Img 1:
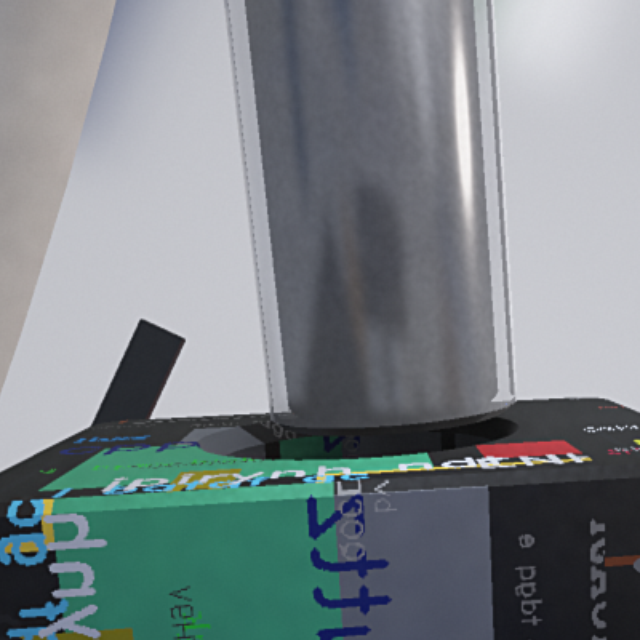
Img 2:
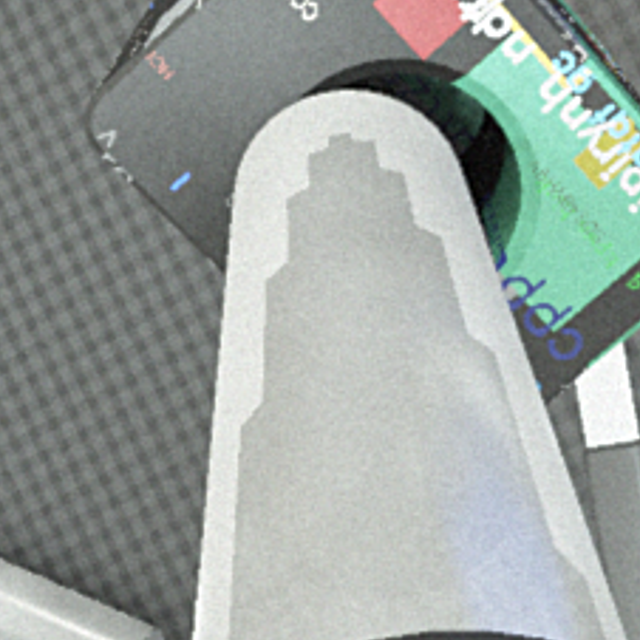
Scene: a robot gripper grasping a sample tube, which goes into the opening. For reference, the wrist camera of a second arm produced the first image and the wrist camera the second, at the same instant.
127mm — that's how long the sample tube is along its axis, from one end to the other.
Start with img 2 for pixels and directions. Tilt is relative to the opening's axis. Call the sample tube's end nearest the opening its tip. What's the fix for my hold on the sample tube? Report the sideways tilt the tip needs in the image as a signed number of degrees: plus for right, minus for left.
2°
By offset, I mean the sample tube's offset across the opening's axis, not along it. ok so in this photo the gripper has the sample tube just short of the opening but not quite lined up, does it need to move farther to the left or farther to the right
farther to the right
